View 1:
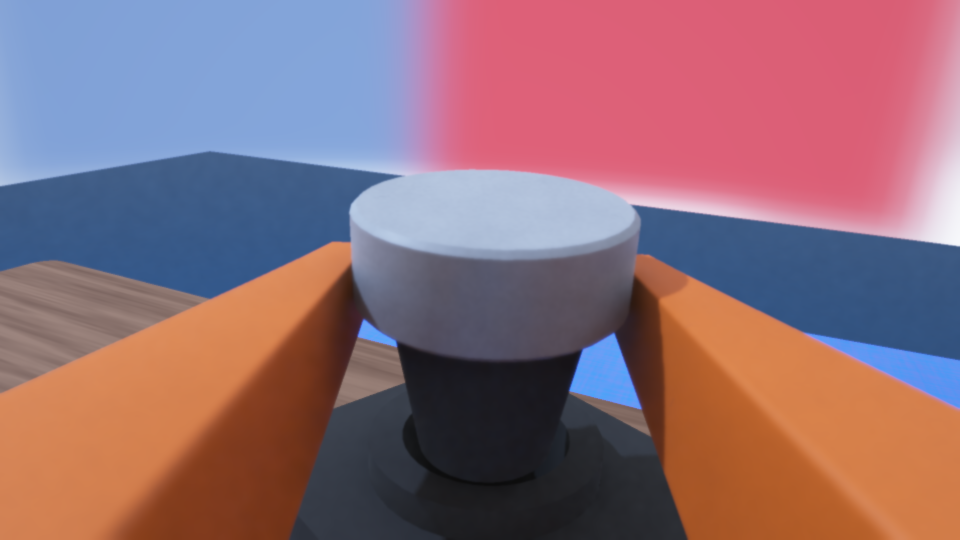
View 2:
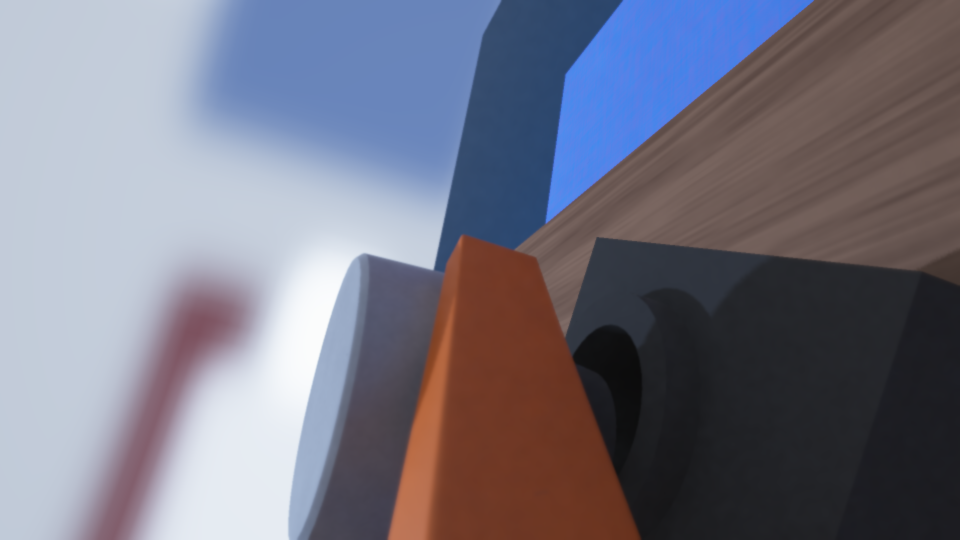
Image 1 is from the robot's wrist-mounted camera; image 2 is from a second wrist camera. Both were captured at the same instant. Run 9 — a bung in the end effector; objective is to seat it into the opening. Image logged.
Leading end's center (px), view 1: (484, 437)
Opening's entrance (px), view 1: (486, 432)
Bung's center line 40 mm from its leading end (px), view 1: (493, 236)
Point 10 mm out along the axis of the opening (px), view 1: (488, 388)
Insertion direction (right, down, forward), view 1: [-0.04, 0.94, 0.33]
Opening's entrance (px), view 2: (591, 410)
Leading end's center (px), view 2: (578, 439)
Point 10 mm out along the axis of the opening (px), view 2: (543, 398)
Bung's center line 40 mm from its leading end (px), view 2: (359, 399)
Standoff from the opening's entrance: 3.2 mm
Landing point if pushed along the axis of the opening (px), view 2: (594, 443)
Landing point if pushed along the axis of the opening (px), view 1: (484, 452)
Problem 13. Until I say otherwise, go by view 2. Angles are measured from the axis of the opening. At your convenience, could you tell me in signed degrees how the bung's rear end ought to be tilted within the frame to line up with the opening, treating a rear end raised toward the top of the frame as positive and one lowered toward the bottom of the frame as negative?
+3°
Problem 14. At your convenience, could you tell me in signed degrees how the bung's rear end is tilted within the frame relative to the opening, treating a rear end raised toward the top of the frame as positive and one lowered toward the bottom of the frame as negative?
-3°
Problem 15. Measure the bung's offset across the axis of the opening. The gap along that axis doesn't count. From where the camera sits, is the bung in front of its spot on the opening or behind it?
in front
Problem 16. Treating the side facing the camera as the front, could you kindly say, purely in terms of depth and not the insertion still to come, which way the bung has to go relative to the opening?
Toward the back
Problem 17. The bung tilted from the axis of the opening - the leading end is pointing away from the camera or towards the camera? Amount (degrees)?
Away, 1°
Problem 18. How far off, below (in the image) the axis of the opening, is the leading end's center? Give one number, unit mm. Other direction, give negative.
+5.6
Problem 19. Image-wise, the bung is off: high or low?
Low
